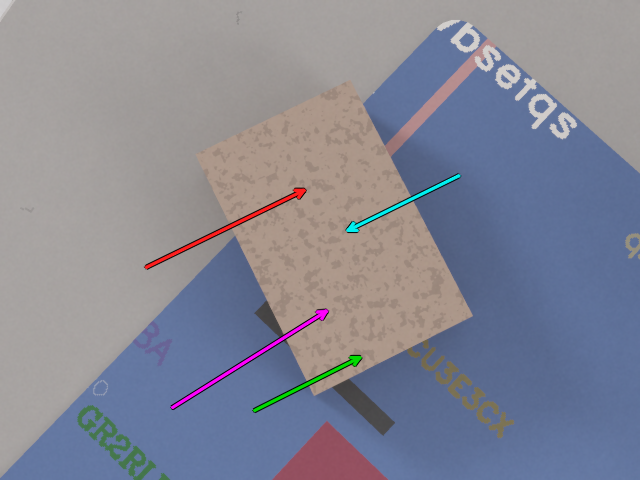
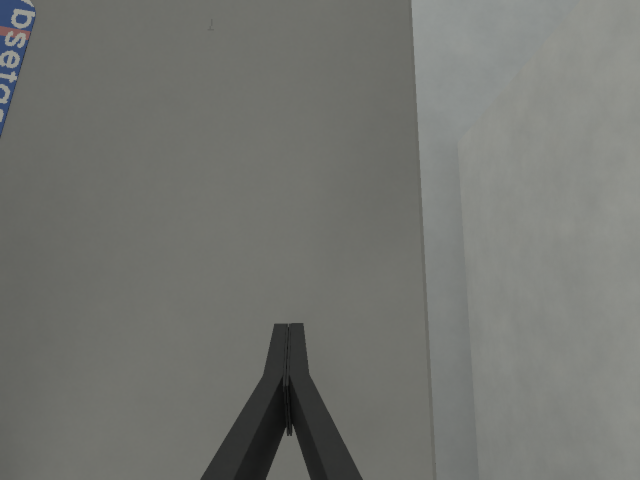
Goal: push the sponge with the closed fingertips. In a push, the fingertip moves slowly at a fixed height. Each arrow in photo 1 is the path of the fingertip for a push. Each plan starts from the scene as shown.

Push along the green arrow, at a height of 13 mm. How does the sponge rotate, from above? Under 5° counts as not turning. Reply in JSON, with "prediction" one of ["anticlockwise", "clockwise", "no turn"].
{"prediction": "anticlockwise"}

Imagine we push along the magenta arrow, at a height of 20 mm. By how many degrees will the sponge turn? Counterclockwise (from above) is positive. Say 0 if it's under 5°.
25

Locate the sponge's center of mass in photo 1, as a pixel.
(331, 239)
